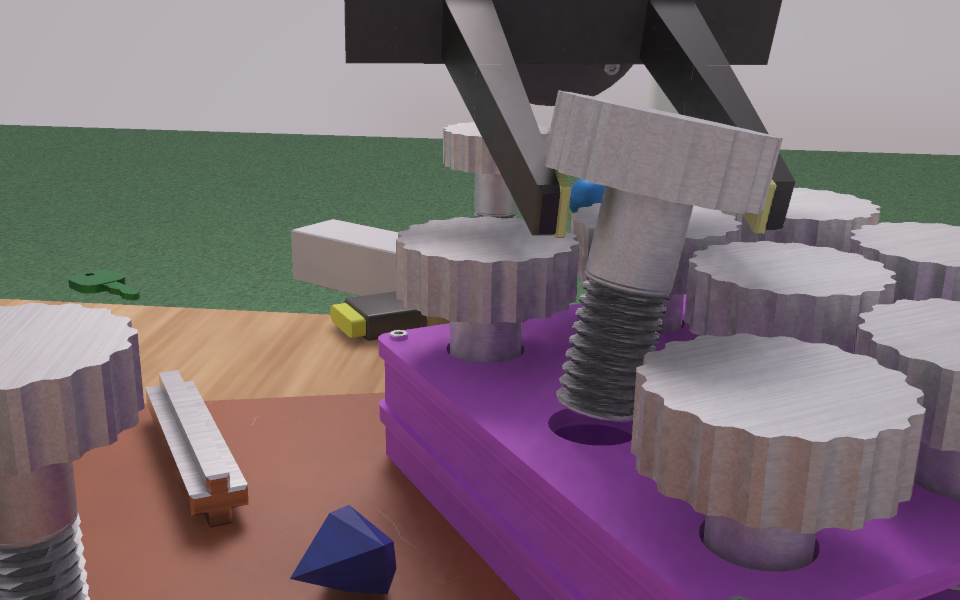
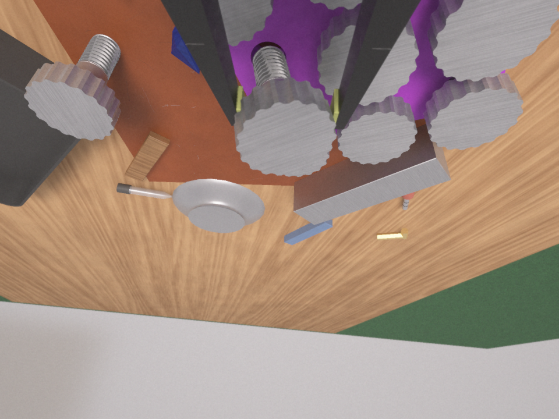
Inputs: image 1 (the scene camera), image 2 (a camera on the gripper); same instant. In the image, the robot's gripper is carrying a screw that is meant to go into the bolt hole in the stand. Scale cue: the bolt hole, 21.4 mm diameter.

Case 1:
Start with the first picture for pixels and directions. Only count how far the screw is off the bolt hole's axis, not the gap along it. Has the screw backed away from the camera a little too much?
Yes
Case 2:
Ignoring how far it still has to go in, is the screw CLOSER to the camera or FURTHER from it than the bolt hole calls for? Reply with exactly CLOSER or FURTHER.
FURTHER
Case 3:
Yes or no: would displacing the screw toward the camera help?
Yes
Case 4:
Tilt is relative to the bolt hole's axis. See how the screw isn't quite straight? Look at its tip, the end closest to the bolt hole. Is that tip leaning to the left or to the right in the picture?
Left
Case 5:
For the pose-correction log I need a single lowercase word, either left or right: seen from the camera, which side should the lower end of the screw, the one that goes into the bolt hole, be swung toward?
right
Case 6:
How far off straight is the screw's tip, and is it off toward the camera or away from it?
6°, toward the camera
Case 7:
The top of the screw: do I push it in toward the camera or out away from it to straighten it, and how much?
In toward the camera, 6 degrees
